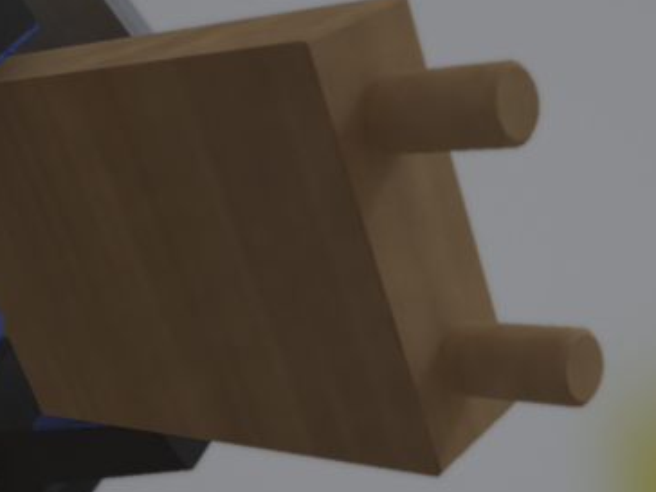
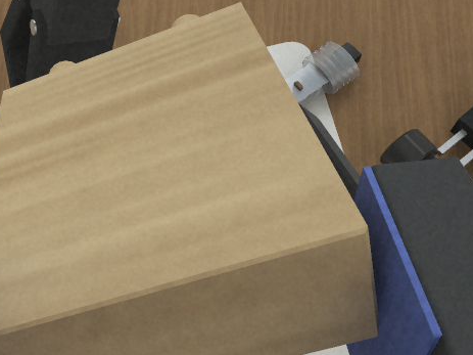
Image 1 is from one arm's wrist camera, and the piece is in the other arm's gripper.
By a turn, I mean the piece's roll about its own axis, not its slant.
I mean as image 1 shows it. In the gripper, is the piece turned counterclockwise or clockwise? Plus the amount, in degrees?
14° clockwise

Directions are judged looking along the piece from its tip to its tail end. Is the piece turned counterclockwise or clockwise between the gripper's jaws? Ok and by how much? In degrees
14° clockwise

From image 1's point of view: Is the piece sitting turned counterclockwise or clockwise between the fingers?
clockwise

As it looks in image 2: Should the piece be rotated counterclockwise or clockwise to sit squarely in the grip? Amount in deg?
14° clockwise
